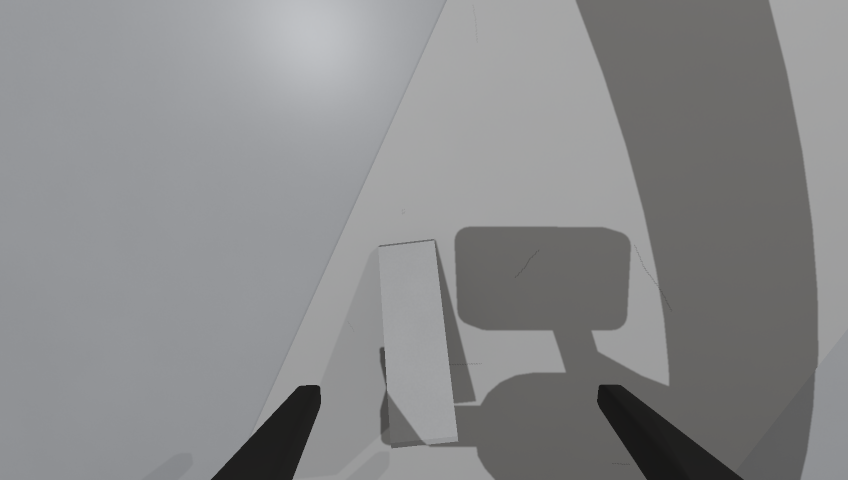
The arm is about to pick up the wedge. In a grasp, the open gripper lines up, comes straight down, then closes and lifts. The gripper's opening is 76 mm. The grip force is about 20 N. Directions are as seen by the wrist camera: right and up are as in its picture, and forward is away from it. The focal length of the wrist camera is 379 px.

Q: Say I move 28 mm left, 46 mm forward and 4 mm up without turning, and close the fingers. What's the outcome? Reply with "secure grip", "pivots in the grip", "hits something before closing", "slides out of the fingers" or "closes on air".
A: secure grip

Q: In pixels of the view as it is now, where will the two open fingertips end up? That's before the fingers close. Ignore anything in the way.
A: (283, 335) and (474, 335)

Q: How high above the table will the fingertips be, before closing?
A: 9 mm

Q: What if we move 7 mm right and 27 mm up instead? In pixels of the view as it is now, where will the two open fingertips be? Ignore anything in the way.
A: (347, 295) and (624, 294)

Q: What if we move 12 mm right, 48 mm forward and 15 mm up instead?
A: (384, 308) and (574, 308)

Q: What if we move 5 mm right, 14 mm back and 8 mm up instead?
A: (328, 386) and (647, 385)
